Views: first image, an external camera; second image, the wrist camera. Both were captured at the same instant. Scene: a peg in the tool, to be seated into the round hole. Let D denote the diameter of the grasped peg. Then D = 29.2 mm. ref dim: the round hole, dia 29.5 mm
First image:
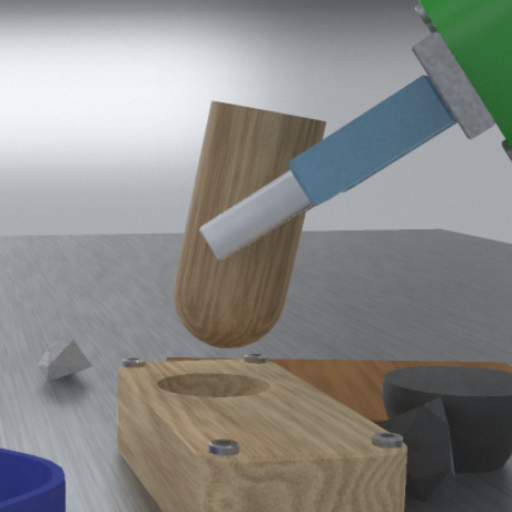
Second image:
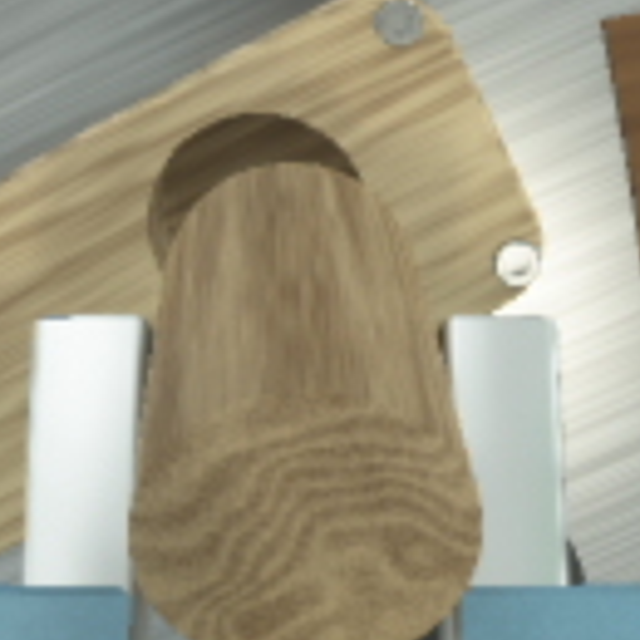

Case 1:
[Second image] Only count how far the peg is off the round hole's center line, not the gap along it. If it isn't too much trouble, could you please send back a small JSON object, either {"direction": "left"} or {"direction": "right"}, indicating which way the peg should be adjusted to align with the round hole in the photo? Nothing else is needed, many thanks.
{"direction": "left"}
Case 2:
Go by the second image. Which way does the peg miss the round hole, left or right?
right
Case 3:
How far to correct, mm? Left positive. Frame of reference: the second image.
3.9 mm
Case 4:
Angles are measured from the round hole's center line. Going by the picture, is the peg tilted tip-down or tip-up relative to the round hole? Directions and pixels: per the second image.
tip-up
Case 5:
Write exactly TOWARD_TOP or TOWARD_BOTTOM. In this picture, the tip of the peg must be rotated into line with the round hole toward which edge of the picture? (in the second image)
TOWARD_BOTTOM
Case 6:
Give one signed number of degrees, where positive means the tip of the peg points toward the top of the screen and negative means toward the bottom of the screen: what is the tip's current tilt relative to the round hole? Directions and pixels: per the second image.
10.7
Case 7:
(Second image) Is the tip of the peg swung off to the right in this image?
No.
